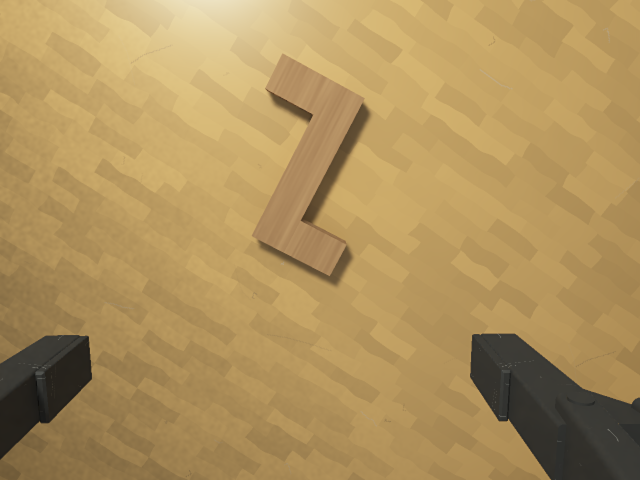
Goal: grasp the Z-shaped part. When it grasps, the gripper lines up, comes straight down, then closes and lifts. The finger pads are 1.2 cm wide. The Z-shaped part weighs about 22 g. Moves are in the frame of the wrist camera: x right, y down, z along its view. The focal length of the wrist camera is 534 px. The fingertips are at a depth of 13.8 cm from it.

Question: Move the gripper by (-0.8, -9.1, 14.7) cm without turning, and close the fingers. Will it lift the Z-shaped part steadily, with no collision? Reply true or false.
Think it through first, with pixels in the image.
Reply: Open fingertips: (194, 126) and (378, 125)
Their height above the table: 0.7 cm
Way in: clear.
The fingers overlap it by 0.6 cm from their tips.
Width at the pads: 2.1 cm
Once gripped, the pads press on it about 10° from head-on.
Weight: about 22 g
Center of mass: (307, 168), 2.6 cm horizontally from the middle of where it's gripped
The pads can hold that.
Answer: true

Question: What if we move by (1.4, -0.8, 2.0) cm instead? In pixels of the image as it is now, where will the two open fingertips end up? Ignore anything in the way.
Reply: (166, 315) and (497, 314)
